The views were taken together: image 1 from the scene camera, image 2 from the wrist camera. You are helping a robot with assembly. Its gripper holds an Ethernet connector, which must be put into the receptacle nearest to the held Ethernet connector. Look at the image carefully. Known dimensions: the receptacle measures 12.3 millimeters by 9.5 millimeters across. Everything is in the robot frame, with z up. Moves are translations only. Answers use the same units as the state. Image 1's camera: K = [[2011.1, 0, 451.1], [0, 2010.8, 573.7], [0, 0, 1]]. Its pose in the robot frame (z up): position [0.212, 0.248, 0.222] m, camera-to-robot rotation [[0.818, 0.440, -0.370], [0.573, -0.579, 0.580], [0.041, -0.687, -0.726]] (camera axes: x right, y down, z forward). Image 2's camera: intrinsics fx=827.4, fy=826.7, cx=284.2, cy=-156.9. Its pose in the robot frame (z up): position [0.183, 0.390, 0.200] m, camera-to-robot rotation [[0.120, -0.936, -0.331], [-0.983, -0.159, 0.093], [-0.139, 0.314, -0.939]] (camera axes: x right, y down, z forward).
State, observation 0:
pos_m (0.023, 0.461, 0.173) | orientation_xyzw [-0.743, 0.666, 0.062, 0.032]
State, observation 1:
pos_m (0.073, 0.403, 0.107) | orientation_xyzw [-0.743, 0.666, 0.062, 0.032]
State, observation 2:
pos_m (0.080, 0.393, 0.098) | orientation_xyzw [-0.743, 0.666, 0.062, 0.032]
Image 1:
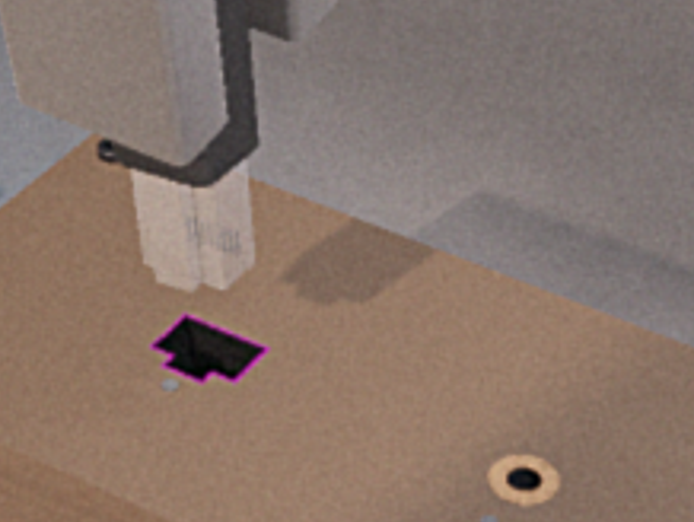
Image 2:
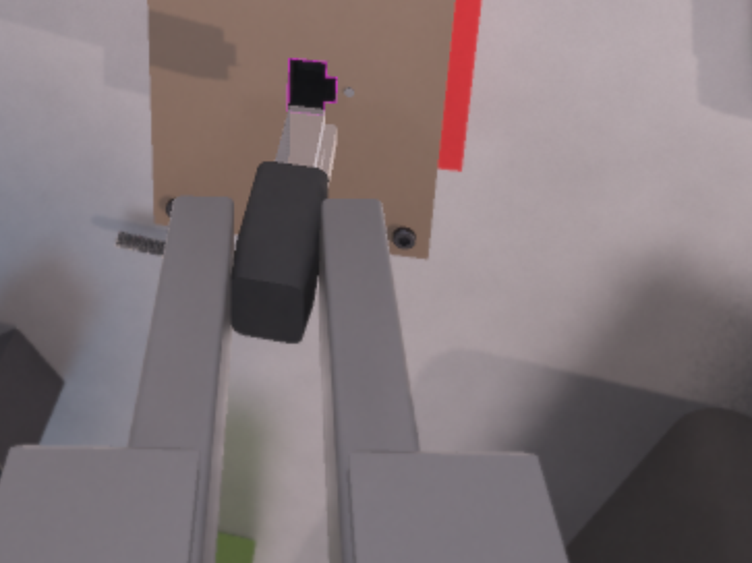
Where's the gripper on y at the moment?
0.393 m
